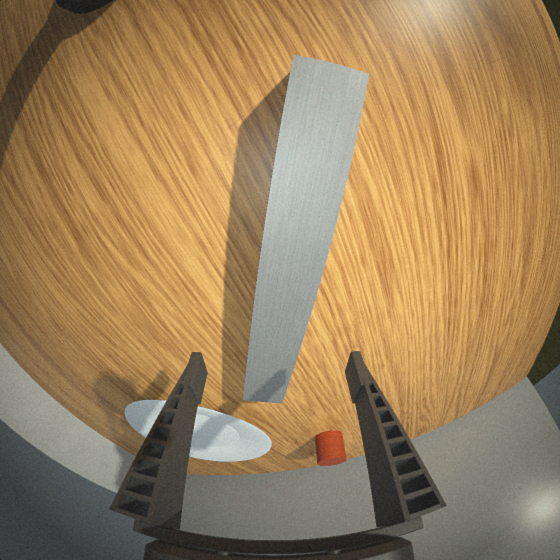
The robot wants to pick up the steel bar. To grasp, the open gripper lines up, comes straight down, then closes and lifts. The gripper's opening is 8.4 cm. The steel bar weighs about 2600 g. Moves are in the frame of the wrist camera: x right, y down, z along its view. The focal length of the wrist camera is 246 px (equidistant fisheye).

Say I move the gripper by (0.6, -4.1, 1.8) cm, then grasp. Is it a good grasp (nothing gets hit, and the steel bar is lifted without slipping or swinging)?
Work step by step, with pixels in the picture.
Open fingertips: (220, 292) and (350, 291)
Their height above the table: 3.4 cm
Way in: clear.
Between the pads: nothing. They close 0.2 cm short of it.
Answer: No
